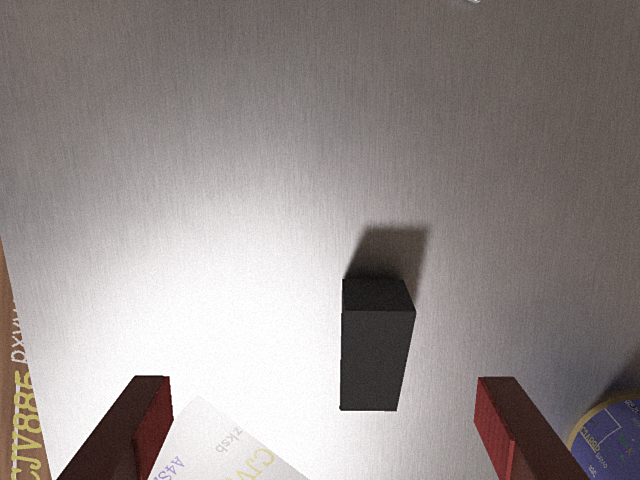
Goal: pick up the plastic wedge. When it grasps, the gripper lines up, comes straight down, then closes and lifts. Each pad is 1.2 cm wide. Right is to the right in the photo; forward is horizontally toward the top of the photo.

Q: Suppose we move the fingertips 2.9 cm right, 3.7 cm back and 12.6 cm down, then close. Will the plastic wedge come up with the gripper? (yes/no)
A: yes

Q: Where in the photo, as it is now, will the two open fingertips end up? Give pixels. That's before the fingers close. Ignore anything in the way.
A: (309, 313) and (455, 314)

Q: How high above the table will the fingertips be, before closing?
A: 3.3 cm

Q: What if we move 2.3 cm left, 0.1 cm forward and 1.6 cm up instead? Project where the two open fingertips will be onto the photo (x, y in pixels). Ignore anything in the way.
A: (41, 438) and (388, 440)

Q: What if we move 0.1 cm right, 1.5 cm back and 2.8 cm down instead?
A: (207, 386) and (449, 387)

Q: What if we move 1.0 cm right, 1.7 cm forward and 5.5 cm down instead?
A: (244, 256) and (464, 256)

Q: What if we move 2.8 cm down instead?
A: (199, 342) and (448, 342)
